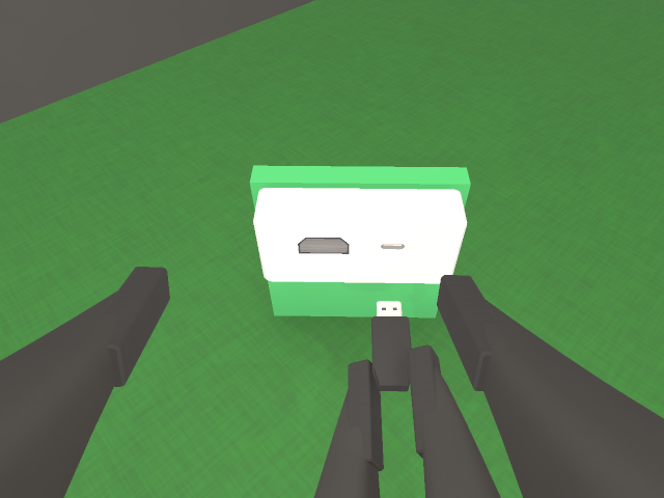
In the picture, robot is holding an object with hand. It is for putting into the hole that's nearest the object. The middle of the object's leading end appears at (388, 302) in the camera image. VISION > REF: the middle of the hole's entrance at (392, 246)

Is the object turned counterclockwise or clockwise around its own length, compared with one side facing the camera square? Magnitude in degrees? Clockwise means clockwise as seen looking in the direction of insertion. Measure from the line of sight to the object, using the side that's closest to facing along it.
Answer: Clockwise, 5.5°
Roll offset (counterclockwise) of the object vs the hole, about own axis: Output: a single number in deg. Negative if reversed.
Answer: +0.8
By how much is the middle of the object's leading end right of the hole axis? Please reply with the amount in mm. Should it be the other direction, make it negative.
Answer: -3
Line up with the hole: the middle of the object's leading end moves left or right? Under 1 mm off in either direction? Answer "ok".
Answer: Right
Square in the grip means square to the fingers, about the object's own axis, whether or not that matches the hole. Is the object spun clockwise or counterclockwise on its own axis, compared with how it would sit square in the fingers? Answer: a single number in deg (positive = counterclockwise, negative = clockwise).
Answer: -25.9
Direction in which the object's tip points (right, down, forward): [0.02, -0.75, 0.66]
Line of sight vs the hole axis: 48.5°
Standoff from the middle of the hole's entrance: 25 mm
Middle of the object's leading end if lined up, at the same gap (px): (396, 303)
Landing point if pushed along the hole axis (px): (385, 246)
